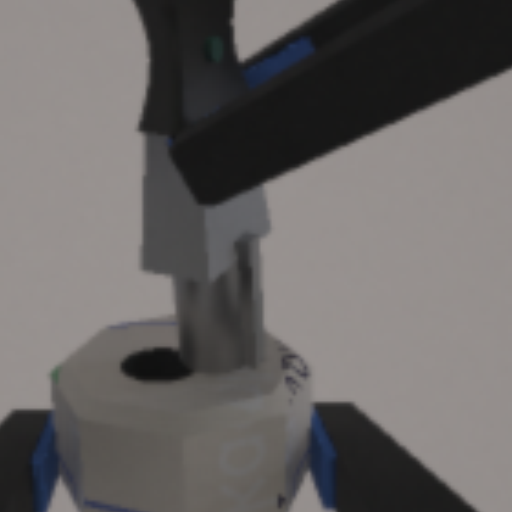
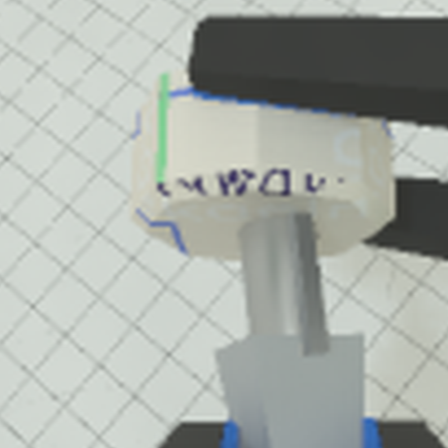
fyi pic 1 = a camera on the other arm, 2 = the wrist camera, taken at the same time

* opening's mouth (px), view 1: (160, 364)
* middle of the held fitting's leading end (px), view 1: (217, 355)
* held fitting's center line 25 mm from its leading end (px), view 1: (205, 207)
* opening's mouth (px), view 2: (279, 236)
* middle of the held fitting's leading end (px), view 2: (275, 225)
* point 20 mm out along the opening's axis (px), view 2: (280, 358)
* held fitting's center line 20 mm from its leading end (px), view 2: (291, 354)
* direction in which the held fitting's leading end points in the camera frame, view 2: [-0.12, -0.95, 0.28]
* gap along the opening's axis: 1.2 mm
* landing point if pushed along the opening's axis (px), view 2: (275, 218)
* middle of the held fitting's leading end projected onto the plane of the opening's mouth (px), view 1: (217, 362)
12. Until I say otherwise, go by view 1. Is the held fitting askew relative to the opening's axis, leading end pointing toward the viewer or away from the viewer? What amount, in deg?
6° away
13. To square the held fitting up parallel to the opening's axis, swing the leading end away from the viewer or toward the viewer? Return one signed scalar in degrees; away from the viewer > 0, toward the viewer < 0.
-6
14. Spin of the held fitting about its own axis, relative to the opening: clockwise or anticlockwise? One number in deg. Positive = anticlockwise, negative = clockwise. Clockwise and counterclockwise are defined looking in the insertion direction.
-32
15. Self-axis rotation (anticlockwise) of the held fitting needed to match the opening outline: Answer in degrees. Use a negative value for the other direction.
32
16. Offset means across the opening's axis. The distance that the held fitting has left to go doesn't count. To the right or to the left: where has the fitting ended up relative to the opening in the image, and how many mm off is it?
To the right, 8.9 mm
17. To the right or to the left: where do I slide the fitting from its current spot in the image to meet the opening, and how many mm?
To the left, 8.9 mm
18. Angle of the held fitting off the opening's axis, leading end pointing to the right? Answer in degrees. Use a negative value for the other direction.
4
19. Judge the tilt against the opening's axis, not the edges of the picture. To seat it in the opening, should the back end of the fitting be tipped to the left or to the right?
right
